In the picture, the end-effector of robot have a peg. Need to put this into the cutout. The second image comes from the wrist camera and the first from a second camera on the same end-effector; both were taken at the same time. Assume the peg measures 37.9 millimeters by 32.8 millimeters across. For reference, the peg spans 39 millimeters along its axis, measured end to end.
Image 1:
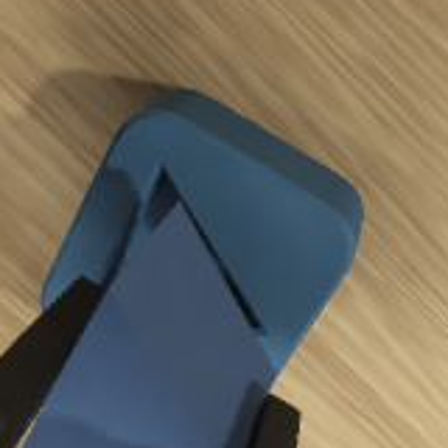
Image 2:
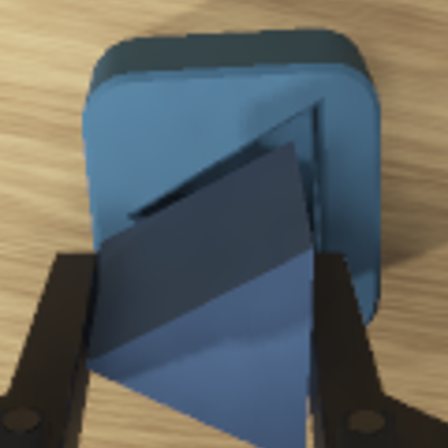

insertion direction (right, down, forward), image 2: [-0.02, -0.34, 0.94]
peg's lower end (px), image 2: (226, 242)
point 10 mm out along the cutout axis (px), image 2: (262, 234)
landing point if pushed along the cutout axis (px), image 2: (225, 215)
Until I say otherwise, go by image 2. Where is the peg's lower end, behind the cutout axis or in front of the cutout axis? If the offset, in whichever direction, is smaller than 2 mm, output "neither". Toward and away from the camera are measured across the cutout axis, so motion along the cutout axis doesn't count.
neither
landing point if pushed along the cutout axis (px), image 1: (193, 288)
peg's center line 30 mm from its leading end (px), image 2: (231, 334)
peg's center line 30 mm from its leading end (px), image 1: (133, 389)
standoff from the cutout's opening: 10.6 mm
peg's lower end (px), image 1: (179, 310)
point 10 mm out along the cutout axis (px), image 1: (151, 296)
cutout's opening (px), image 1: (165, 275)
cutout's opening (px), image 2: (259, 209)
